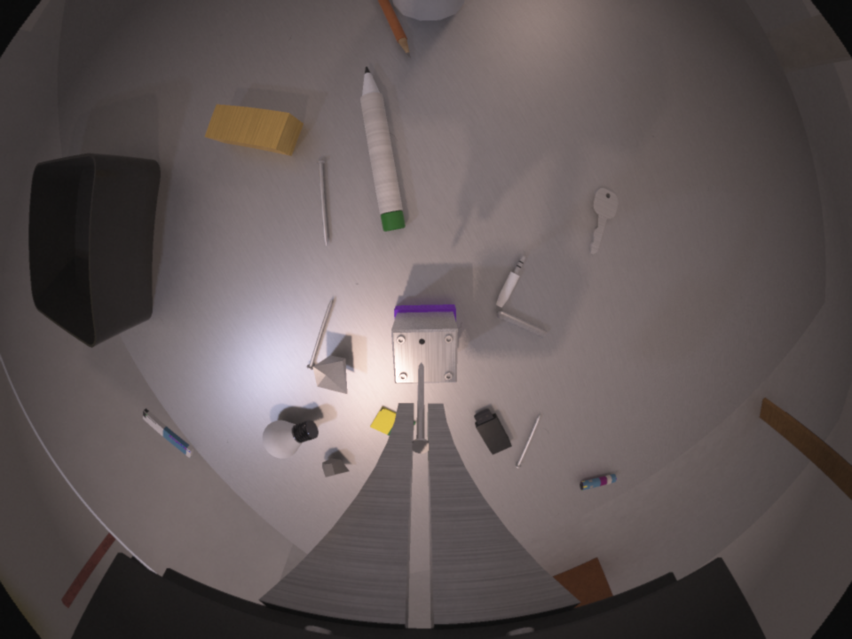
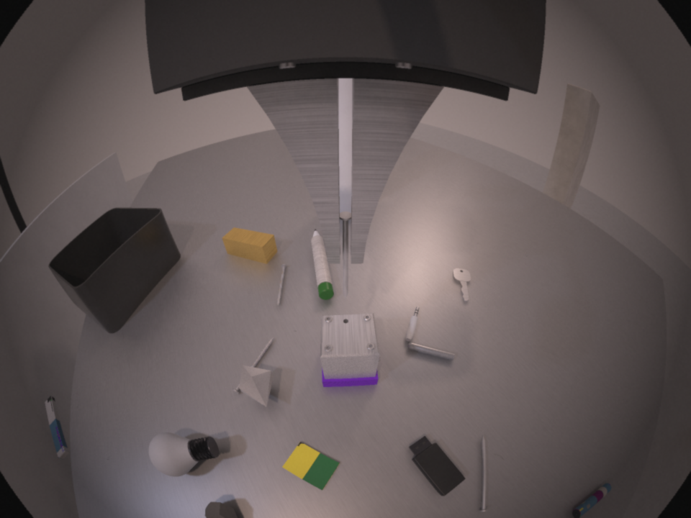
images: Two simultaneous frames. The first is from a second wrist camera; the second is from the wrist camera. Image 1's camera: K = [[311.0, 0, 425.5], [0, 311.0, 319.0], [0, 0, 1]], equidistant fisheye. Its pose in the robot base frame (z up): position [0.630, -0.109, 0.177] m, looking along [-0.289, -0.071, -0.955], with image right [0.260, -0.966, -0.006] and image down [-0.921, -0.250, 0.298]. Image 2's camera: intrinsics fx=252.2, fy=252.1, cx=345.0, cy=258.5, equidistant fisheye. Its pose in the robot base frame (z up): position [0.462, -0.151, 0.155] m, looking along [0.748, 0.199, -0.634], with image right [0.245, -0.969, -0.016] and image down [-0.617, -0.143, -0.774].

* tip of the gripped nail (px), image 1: (421, 362)
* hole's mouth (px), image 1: (421, 341)
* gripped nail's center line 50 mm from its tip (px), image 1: (420, 426)
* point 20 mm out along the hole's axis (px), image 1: (421, 355)
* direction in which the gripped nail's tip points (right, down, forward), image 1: [-0.01, -0.34, 0.94]
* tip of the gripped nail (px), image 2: (345, 298)
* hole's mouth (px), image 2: (345, 321)
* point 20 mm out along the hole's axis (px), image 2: (345, 302)
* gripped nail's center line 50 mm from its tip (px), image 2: (345, 233)
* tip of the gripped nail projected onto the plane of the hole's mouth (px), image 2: (346, 322)
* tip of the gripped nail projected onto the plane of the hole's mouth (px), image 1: (422, 343)

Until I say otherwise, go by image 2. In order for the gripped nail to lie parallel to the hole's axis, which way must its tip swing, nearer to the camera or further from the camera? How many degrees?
nearer, 3 degrees

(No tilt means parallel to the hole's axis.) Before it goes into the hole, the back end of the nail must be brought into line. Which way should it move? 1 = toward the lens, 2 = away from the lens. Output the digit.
2

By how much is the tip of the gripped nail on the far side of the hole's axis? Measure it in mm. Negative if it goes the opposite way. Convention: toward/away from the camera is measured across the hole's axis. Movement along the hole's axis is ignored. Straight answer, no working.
-1

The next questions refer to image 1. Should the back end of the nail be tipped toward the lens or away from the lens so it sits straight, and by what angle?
Toward the lens, 3°

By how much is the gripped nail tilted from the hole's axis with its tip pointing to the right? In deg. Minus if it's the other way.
-1
